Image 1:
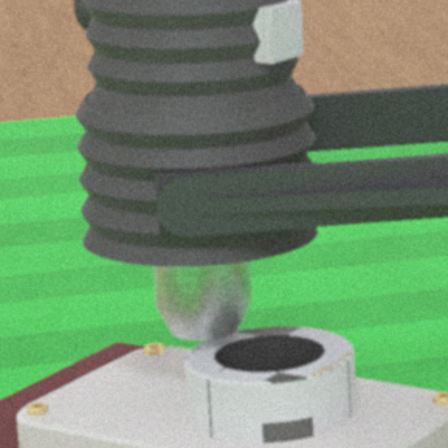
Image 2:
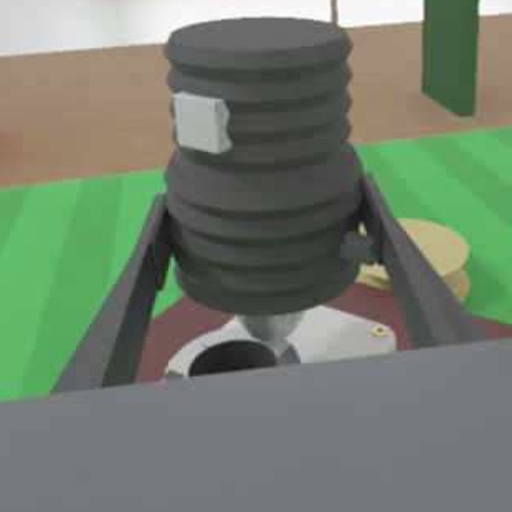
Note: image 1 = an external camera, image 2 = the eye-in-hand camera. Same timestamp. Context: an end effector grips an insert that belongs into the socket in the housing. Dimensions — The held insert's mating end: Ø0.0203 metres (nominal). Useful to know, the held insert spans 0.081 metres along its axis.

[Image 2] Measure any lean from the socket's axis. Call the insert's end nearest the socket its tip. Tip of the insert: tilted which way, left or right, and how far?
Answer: 1.9° to the left
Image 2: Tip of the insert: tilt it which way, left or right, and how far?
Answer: 1.9° to the right
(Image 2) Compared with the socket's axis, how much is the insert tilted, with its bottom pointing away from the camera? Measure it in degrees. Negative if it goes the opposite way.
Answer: 1.2
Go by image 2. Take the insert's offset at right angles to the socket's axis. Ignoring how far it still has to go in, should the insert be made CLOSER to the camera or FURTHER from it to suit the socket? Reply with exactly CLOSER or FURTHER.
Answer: CLOSER
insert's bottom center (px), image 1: (205, 330)
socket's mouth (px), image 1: (269, 353)
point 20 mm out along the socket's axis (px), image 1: (264, 261)
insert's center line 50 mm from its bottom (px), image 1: (195, 98)
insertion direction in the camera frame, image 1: [0.02, 0.97, 0.26]
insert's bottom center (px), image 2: (271, 325)
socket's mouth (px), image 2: (232, 367)
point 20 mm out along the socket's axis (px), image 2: (225, 301)
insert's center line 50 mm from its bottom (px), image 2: (263, 157)
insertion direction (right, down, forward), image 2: [0.04, 0.93, 0.37]
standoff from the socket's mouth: 2.5 mm
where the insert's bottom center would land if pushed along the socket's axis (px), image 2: (271, 332)
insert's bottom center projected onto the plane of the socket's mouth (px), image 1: (205, 341)
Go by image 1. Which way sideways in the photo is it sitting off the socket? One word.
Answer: left
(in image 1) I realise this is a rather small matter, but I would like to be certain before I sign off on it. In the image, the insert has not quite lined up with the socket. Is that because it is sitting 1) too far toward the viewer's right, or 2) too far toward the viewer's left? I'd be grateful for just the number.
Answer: 2
